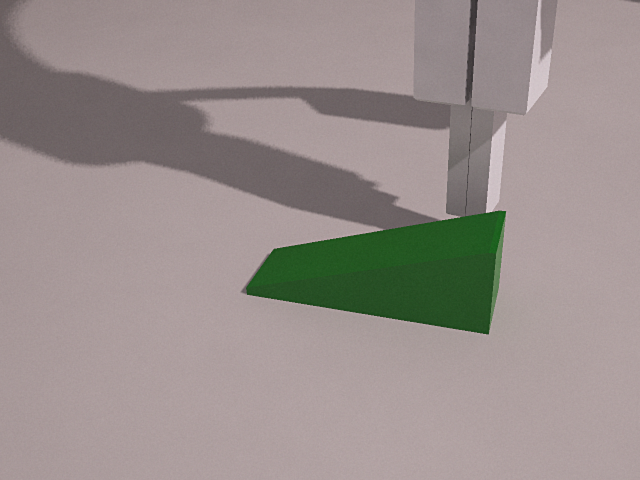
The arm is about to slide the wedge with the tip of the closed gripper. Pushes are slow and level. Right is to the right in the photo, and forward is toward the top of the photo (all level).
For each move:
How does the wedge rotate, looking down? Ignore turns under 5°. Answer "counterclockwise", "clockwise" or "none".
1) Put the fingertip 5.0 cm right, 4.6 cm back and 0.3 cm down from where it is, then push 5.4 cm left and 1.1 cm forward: none
